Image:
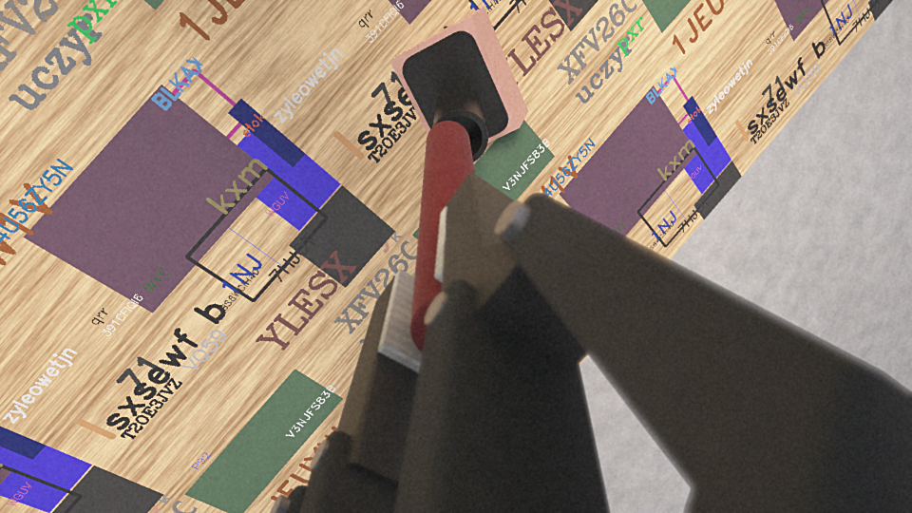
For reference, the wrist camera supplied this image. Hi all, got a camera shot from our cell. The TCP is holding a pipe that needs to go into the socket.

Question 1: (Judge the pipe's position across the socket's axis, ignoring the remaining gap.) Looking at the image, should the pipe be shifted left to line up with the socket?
No

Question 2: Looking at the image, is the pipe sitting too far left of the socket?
Yes

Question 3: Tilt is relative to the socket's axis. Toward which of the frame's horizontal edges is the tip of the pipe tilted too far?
Toward the top edge

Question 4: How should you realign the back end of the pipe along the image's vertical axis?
Tilt it up

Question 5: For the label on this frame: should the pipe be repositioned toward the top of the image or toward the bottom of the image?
Bottom

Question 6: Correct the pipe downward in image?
Yes

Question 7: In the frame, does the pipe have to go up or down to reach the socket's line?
It has to go down in the frame.
